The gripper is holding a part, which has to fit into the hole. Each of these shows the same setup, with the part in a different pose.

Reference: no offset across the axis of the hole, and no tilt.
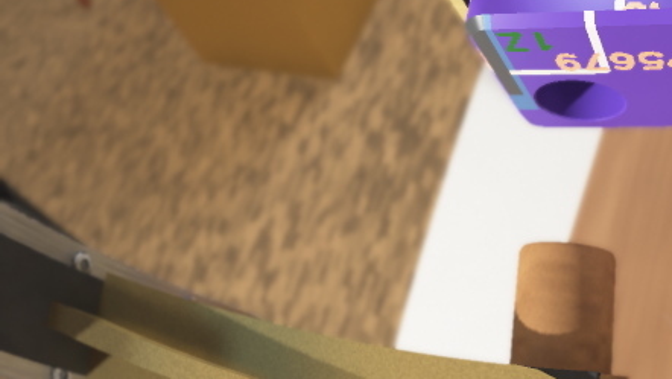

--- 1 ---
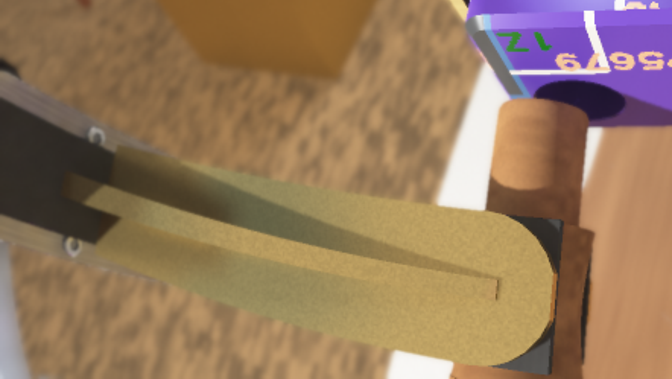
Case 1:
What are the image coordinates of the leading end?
[544, 112]

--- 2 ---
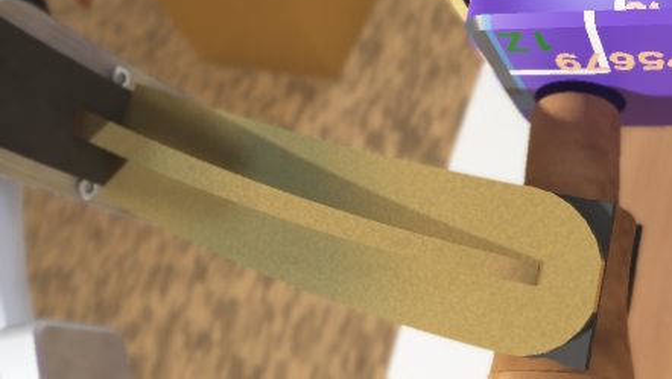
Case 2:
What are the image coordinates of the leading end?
[576, 115]

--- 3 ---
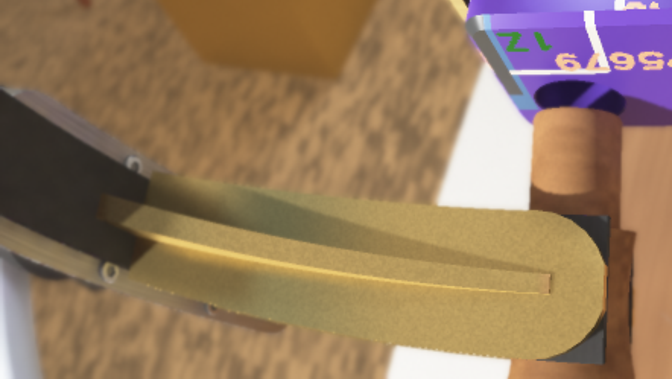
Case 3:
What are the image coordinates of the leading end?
[578, 118]

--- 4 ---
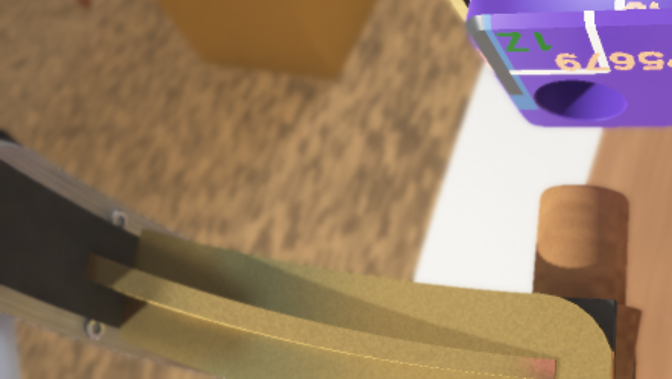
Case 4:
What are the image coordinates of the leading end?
[584, 197]
